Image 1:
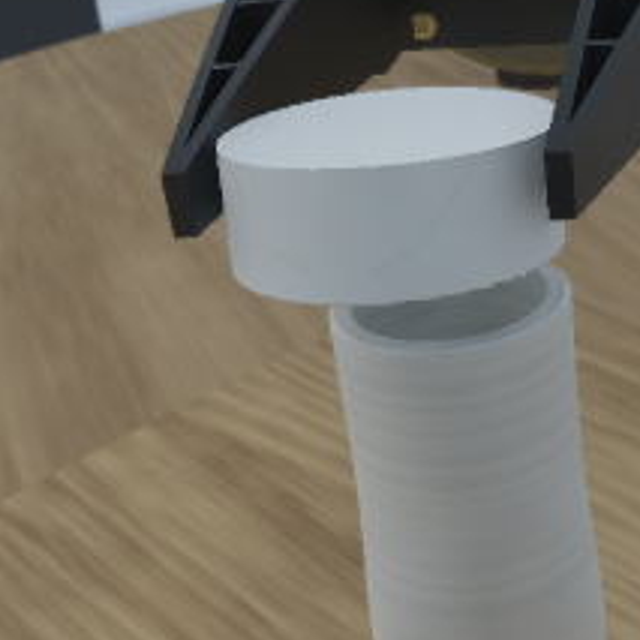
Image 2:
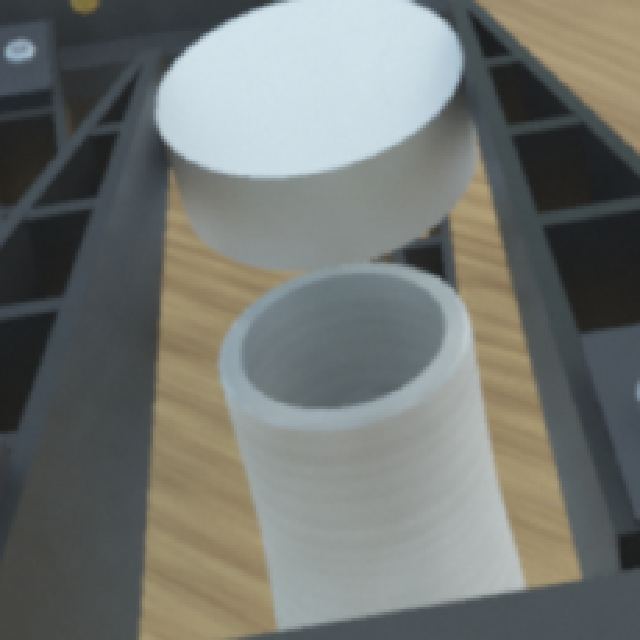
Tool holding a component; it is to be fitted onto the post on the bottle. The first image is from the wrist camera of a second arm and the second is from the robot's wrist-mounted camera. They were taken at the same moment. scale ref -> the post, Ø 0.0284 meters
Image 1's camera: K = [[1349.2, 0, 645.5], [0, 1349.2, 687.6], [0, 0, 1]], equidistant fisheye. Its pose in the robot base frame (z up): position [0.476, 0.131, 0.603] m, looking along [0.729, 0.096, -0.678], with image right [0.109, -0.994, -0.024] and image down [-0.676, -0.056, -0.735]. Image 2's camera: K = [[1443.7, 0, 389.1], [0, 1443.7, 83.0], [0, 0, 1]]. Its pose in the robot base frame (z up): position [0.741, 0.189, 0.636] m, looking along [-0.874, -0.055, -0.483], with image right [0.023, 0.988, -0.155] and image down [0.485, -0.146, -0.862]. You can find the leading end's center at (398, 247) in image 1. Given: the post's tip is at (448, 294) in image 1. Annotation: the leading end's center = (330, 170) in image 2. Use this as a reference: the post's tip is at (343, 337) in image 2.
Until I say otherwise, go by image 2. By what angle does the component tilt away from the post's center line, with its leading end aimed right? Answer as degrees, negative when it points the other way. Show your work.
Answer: Leading end at (330, 170)
10 mm back along its center line: (313, 101)
If it were straight, that would be at (314, 96)
The difference has a component of 2.0 px left
At about 8.91 px/mm, that's 2.0 / 8.91 = 0.2 mm
Its upper end leans asin(0.2 / 10) = 1° that way, so its leading end points right
Answer: 1
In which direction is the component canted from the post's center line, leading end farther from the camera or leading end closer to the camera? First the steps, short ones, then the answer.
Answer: If it were straight, the component would be seen about 58° from end-on
It's seen about 53° from end-on
Its upper end leans 58 - 53 = 5° closer to the camera, so its leading end points farther from the camera
Answer: Farther
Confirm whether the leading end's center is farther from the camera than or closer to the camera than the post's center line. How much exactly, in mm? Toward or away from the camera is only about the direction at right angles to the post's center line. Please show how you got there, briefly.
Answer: Image 2: leading end at (330, 170), post at (343, 337)
Image 1: leading end at (398, 247), post at (448, 294)
Let g be the gap along the axis, d the offset away from image 2's camera, and s the offset to the right in image 2
s ≈ 2.5 mm
In image 2 it looks 18.9 mm out along the axis: 0.78 g + 0.62 d - 0.01 s = 18.9
In image 1 it looks 5.6 mm out along the axis: 0.9 g - 0.42 d + 0.06 s = 5.6
Solving: g = 12.8 mm, d = 14.4 mm
Answer: Farther, 14.4 mm
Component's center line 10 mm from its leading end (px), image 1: (391, 154)
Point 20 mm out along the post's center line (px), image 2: (310, 188)
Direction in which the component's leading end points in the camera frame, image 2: [0.16, 0.81, 0.57]
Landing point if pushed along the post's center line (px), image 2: (348, 259)
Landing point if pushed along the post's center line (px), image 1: (412, 354)
